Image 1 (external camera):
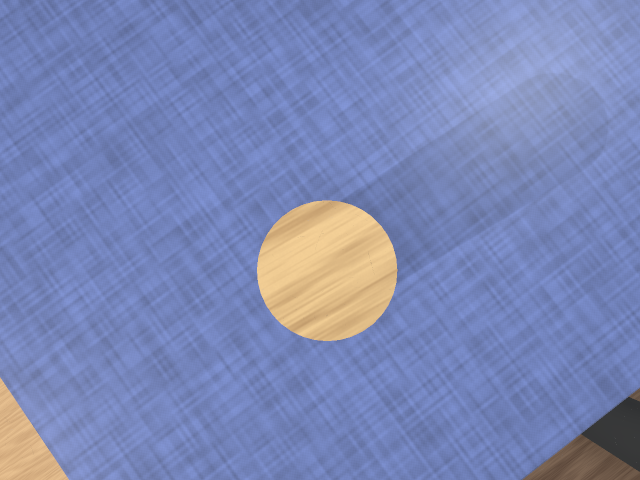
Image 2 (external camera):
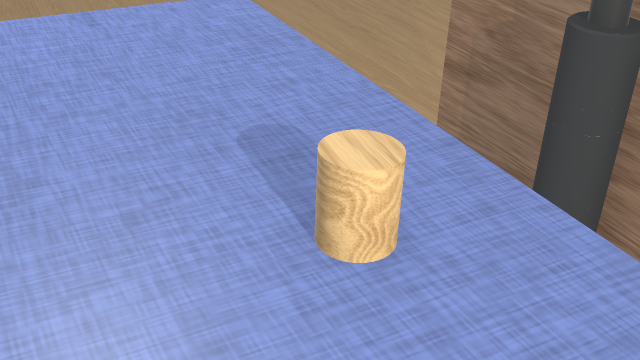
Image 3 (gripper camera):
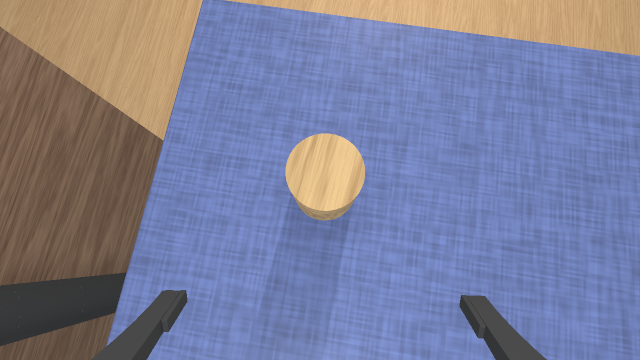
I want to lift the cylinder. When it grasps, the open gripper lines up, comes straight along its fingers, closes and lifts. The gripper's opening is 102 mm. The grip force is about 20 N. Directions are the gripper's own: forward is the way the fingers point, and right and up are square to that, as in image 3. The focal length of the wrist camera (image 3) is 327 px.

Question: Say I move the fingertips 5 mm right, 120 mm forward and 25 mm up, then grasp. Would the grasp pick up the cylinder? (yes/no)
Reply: yes

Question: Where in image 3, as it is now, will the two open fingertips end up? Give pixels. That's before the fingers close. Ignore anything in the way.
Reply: (258, 156) and (404, 158)

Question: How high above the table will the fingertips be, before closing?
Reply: 63 mm

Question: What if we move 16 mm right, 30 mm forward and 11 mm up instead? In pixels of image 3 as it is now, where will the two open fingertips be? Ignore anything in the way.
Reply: (246, 233) and (472, 237)

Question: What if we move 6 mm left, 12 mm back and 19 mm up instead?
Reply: (148, 269) and (463, 274)
